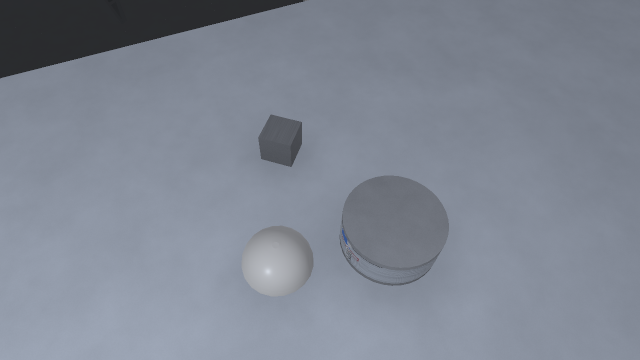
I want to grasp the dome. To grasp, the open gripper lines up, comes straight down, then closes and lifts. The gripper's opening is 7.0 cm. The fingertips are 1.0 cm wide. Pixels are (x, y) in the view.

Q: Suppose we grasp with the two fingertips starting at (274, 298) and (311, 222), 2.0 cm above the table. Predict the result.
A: It slips out of the fingers as they lift.
